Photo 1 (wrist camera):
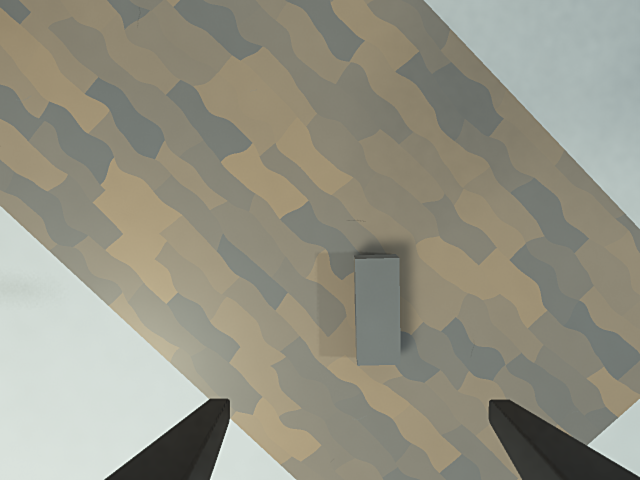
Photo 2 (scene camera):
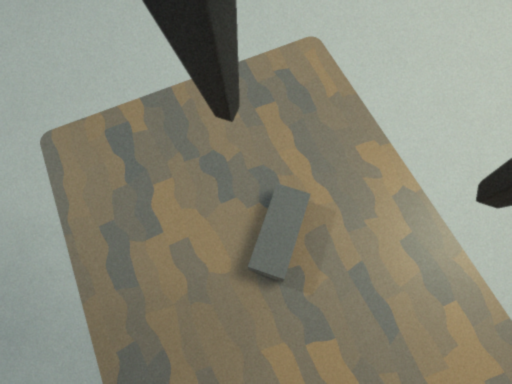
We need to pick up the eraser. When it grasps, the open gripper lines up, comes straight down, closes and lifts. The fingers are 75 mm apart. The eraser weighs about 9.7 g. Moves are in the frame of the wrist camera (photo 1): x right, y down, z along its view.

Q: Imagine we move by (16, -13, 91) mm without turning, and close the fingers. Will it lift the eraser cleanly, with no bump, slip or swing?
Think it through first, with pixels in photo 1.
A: Open fingertips: (298, 317) and (460, 317)
Their height above the table: 15 mm
Way in: clear.
Between the pads: nothing. They close 4 mm short of it.
Answer: No

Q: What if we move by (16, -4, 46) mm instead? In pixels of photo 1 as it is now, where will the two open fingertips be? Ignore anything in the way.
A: (292, 358) and (491, 358)

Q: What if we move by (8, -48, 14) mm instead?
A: (261, 242) and (499, 242)

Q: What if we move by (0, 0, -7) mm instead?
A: (225, 416) and (496, 417)

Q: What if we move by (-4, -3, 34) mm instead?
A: (236, 368) and (447, 369)

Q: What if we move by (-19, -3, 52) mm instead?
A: (203, 357) and (396, 358)

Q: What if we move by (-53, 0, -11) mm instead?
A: (26, 421) and (304, 422)
